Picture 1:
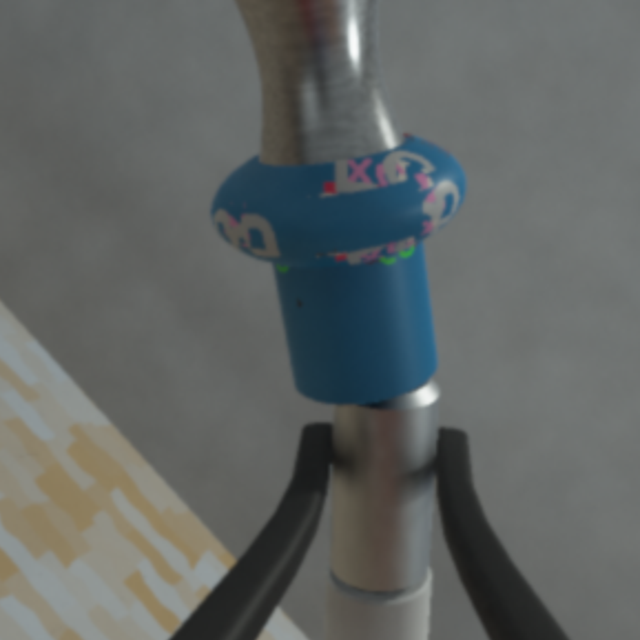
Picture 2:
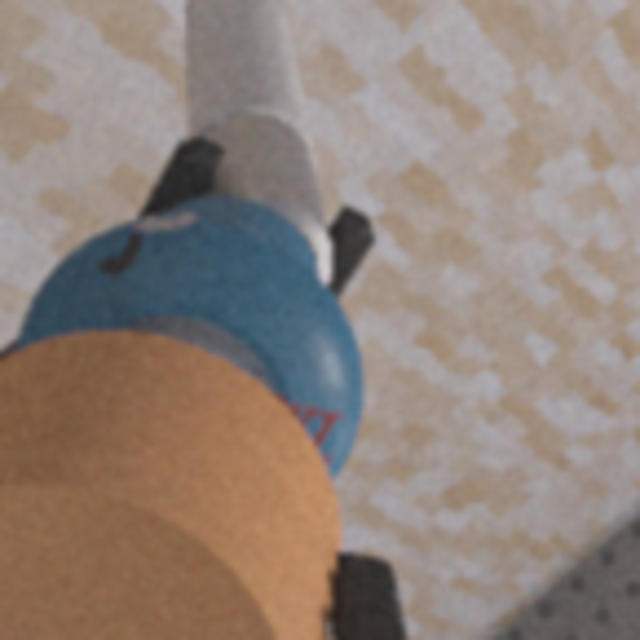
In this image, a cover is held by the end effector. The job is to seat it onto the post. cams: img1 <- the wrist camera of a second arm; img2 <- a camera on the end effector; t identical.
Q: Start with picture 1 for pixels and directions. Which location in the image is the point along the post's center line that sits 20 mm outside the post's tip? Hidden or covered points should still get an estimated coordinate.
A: (391, 273)

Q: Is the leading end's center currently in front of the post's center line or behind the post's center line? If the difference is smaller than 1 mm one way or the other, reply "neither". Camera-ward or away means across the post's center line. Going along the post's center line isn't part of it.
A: In front

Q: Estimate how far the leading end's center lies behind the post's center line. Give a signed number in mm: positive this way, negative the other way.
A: -3.5

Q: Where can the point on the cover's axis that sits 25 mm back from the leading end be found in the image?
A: (345, 238)

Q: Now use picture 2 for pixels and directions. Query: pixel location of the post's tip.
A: (262, 267)

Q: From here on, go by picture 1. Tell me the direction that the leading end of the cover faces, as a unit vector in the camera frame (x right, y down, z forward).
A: [0.13, 0.94, 0.31]

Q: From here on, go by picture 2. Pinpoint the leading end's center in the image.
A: (227, 283)

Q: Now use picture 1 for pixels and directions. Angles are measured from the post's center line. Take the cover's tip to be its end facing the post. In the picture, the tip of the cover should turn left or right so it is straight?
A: left

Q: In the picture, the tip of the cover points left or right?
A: right

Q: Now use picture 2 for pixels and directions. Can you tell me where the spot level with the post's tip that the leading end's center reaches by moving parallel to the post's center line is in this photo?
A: (226, 276)

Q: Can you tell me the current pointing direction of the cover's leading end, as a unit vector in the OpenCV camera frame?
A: [0.18, -0.34, 0.92]

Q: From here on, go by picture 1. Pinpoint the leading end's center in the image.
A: (366, 372)

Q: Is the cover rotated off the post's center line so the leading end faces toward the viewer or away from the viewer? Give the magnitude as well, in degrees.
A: 3 degrees away

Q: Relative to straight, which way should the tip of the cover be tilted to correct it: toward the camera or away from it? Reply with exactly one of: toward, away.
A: toward

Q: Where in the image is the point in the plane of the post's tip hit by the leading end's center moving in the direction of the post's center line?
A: (365, 384)

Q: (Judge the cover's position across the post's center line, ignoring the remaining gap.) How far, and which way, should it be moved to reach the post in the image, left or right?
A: 3.9 mm right

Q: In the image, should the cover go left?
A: No

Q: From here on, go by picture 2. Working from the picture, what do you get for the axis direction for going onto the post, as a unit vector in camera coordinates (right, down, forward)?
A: [0.01, -0.38, 0.93]

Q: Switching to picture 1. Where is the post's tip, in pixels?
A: (387, 378)

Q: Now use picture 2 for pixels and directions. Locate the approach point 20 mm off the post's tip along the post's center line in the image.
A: (269, 328)
